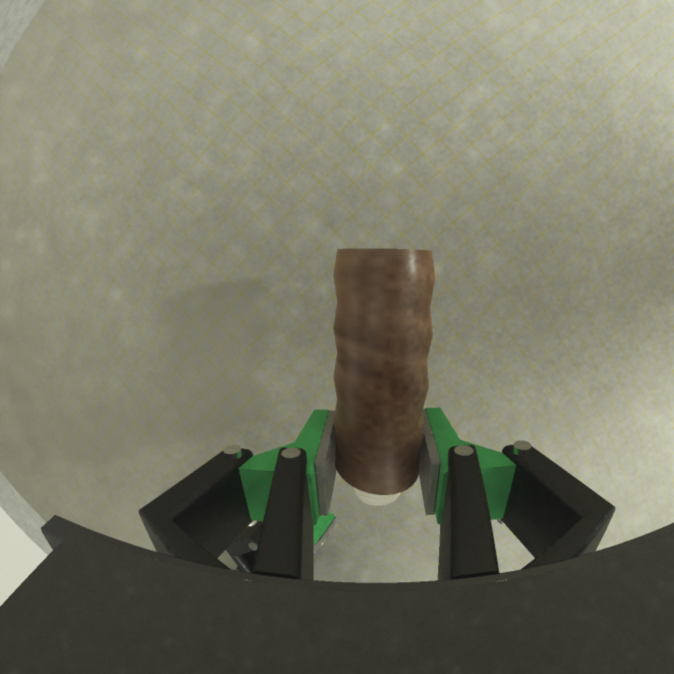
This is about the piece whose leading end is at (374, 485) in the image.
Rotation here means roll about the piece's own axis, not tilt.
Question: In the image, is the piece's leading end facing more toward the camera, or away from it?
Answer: Away
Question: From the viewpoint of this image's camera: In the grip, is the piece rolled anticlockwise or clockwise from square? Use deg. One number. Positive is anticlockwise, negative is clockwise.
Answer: +17
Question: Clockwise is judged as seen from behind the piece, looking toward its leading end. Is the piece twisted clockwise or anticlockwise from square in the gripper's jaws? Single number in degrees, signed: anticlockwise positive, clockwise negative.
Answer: +17
